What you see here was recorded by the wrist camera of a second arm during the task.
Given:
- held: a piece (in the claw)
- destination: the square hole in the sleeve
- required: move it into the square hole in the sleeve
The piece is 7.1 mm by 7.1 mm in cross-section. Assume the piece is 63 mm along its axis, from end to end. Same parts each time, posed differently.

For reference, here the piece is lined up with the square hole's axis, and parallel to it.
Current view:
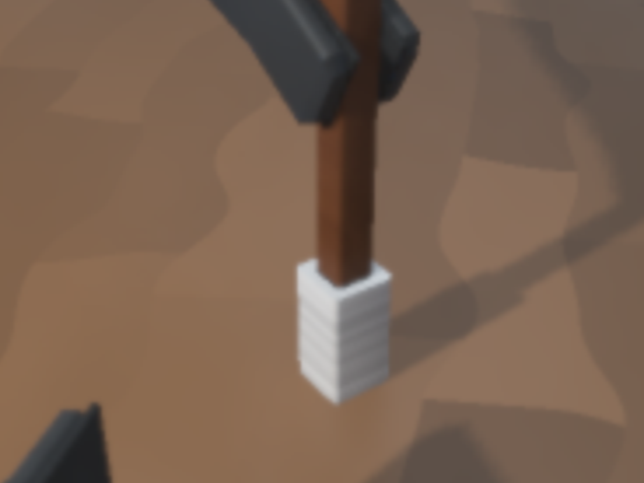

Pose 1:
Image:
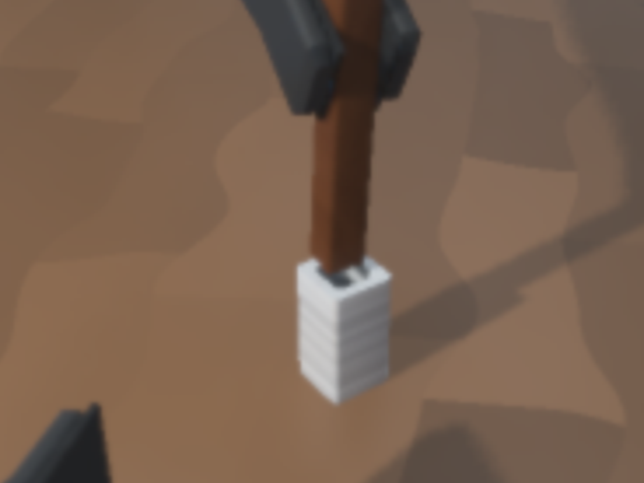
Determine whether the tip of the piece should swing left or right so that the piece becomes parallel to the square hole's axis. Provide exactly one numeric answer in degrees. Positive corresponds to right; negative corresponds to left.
+2
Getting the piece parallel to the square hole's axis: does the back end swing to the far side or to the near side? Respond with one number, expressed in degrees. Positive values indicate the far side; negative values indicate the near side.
+4
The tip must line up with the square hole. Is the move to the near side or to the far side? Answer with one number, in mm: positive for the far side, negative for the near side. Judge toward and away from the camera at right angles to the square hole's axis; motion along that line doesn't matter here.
-0.5
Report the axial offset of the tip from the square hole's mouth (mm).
2.4 mm

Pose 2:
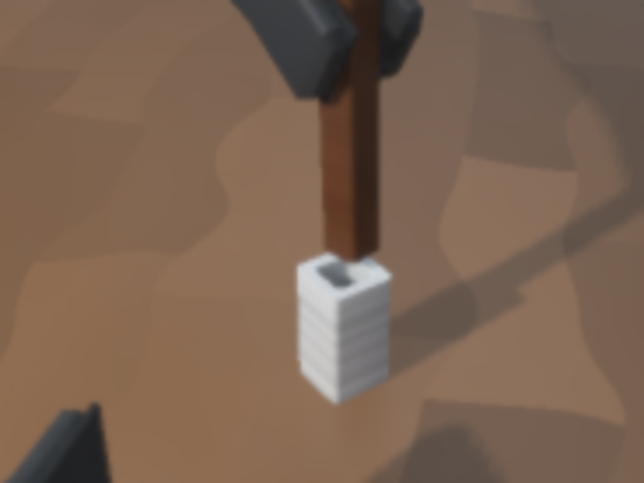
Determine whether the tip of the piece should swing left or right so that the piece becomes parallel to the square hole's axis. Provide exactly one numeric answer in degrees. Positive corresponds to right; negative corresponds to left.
-2
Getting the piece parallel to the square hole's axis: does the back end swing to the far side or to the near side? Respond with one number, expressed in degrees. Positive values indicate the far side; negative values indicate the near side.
-1
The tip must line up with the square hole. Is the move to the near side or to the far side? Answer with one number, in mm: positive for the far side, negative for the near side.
-3.0
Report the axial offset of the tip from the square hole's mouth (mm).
2.3 mm

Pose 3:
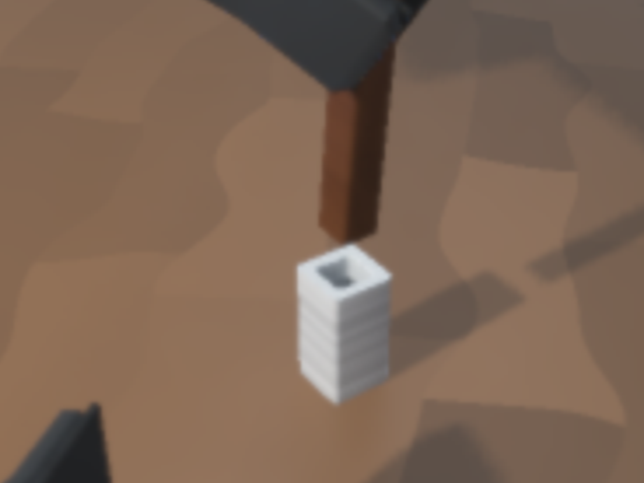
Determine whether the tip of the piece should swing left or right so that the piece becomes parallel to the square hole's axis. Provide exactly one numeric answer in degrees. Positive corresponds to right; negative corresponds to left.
+3
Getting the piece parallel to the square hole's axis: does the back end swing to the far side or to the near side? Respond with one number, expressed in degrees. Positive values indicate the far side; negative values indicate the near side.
+4
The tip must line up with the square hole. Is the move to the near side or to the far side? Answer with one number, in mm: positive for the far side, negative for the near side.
+2.2
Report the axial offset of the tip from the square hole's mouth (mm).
9.9 mm

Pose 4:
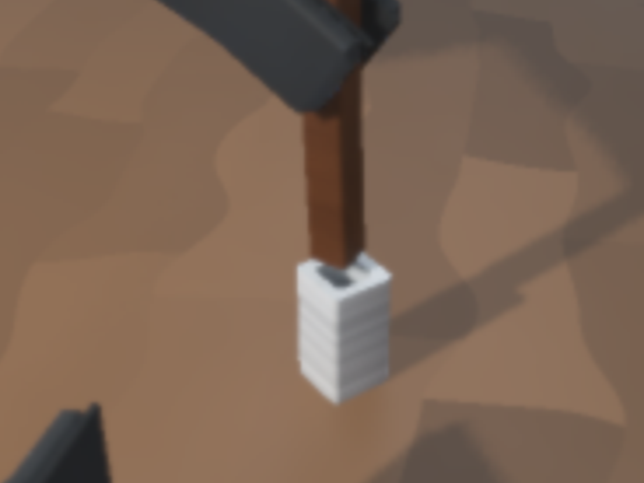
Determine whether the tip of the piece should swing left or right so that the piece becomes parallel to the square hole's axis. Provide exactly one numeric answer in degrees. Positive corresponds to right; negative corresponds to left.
-2
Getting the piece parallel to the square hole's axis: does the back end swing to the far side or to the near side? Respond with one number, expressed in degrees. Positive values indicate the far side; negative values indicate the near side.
+2
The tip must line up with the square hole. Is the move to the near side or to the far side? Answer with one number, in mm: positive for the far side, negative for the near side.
-1.3
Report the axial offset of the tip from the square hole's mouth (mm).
2.6 mm

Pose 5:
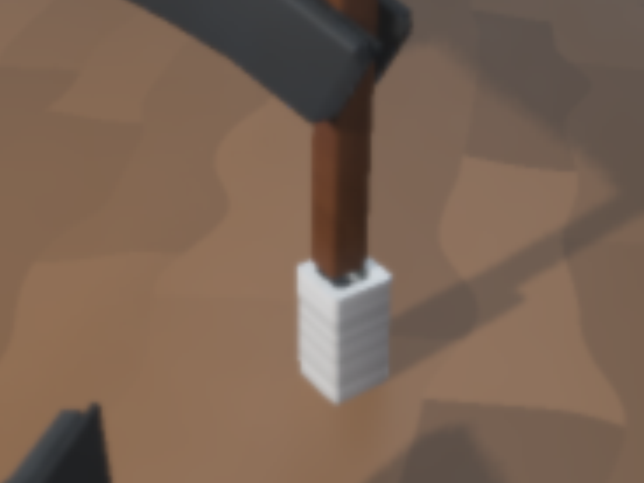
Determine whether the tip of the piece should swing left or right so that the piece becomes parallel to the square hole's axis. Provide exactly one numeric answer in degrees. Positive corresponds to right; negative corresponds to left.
+1
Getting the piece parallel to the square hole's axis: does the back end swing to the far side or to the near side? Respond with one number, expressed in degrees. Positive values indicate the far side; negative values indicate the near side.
-2
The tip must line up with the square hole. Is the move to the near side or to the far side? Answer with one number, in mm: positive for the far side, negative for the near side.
-1.3
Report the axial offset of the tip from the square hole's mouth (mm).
0.6 mm

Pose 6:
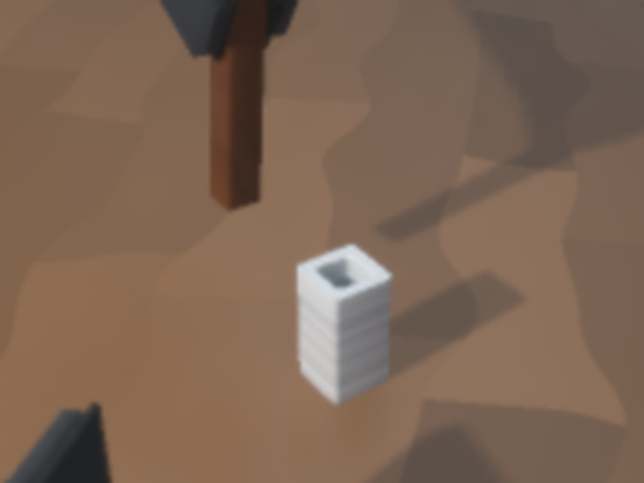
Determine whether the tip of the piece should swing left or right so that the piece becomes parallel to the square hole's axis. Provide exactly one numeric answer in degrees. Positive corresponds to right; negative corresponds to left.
+3
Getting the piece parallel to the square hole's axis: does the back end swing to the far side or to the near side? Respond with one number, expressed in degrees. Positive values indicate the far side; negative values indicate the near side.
0
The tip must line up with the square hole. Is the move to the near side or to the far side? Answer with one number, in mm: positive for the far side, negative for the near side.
-19.4
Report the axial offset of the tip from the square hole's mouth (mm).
2.8 mm

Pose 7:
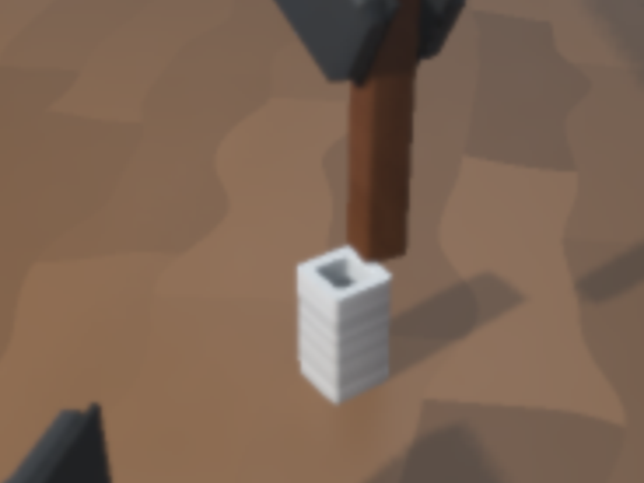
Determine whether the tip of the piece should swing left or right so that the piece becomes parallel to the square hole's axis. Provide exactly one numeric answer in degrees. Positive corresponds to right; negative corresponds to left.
0
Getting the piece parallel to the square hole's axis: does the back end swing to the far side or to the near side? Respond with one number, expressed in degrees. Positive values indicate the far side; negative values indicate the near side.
0
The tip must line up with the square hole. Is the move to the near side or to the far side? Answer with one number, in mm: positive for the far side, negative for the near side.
+11.9
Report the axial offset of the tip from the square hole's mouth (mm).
12.9 mm
